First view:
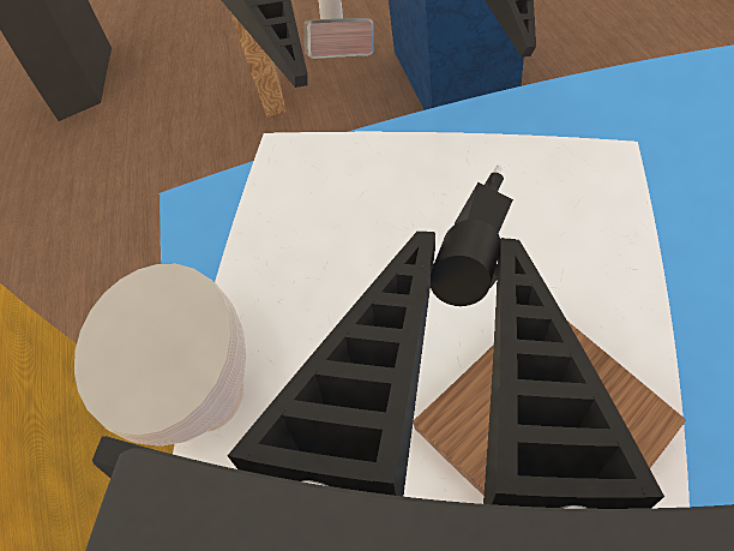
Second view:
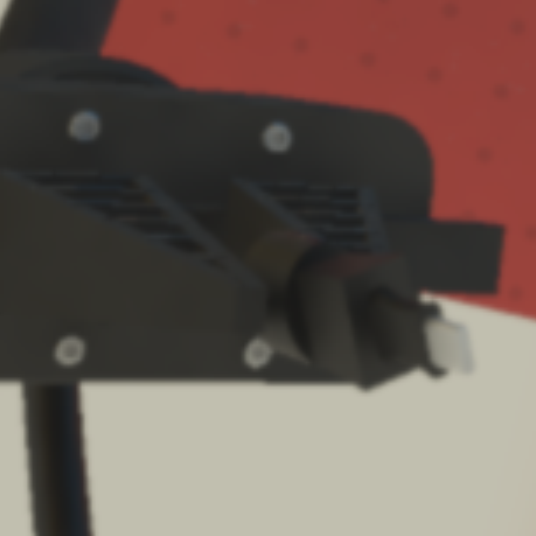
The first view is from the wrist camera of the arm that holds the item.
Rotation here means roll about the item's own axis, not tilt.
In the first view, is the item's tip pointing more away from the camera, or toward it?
Away

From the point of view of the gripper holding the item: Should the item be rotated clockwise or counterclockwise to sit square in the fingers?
Counterclockwise

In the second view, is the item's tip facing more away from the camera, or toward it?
Toward

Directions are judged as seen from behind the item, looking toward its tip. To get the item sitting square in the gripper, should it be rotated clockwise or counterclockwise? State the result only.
Counterclockwise

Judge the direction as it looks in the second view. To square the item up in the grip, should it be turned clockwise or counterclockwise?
Clockwise
